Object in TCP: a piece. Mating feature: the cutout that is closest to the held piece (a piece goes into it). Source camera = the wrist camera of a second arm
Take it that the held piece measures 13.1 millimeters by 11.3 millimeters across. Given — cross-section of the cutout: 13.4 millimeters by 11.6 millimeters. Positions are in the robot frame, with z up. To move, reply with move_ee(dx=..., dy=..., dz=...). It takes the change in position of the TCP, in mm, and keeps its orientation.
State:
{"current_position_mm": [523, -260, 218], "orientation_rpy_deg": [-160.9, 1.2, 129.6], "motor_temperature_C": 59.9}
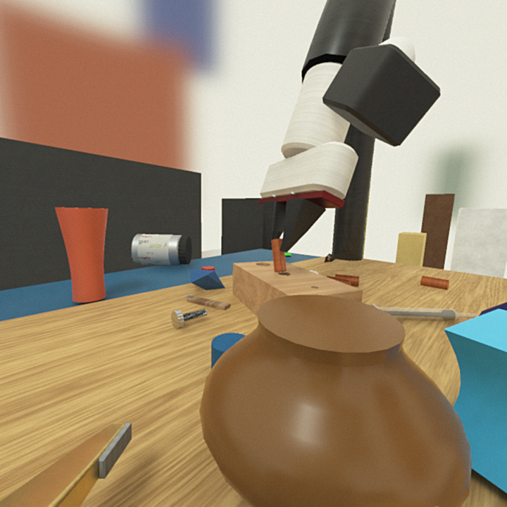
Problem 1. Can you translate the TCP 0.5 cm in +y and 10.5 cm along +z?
move_ee(dx=0, dy=5, dz=105)
